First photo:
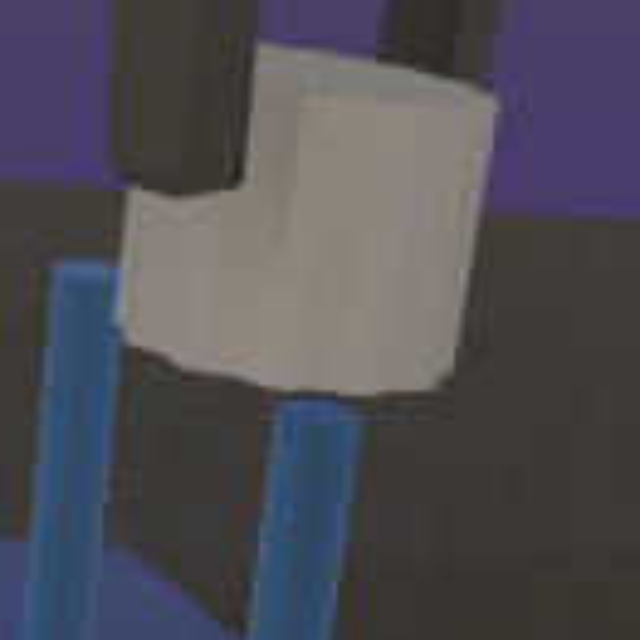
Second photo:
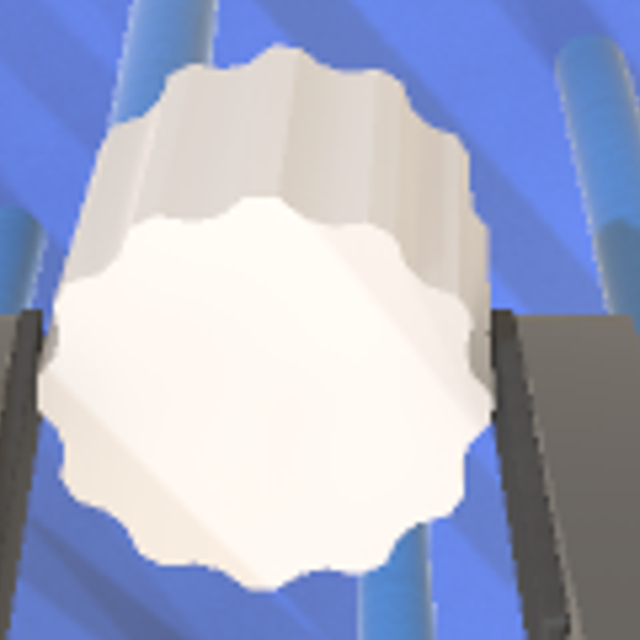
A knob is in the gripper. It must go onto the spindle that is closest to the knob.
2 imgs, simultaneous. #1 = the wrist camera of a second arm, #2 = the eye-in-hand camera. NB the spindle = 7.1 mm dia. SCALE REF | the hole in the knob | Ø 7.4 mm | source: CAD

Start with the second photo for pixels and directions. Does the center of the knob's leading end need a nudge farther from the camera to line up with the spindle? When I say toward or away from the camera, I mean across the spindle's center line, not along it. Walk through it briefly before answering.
The second photo: leading end at (284, 233), spindle at (146, 197)
The first photo: leading end at (283, 345), spindle at (318, 413)
Let g be the gap along the axis, d the offset away from the second photo's camera, and s the offset to the right in the second photo
s ≈ 9.5 mm
In the second photo it looks 1.0 mm out along the axis: 0.45 g + 0.89 d - 0.06 s = 1.0
In the first photo it looks 5.0 mm out along the axis: 0.95 g + 0.18 d - 0.25 s = 5.0
Solving: g = 8.2 mm, d = -2.4 mm
So: yes

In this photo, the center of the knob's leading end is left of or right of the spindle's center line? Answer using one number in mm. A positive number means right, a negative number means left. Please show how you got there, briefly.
Leading end at (284, 233), spindle at (146, 197)
Gap along the axis ≈ 8.2 mm
Pushed straight on, it lands at (285, 179)
Its miss has a component of 137.6 px right
Scale that way ≈ 14.42 px/mm
Offset = 137.6 / 14.42 = 9.5 mm
So: 9.5

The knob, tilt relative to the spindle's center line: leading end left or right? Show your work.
Leading end at (284, 233)
20 mm back along its center line: (263, 389)
If it were straight, that would be at (279, 388)
The difference has a component of 15.3 px left
At about 17.02 px/mm, that's 15.3 / 17.02 = 0.9 mm
Its back end leans asin(0.9 / 20) = 3° that way, so its leading end points right
So: right

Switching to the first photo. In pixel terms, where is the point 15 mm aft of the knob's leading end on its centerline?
(311, 156)

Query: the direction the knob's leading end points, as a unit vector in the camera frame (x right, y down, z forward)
[-0.16, 0.93, 0.32]

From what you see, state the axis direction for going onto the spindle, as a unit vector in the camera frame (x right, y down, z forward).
[-0.14, 0.92, 0.36]

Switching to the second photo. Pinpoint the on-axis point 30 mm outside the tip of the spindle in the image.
(112, 424)

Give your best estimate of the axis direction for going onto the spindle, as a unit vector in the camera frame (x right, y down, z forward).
[0.02, -0.39, 0.92]

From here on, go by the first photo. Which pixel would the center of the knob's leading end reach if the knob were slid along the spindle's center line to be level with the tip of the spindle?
(271, 443)

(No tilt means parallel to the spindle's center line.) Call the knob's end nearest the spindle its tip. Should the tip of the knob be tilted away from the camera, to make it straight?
Yes

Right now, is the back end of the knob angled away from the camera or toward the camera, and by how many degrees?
Away from the camera, 2 degrees
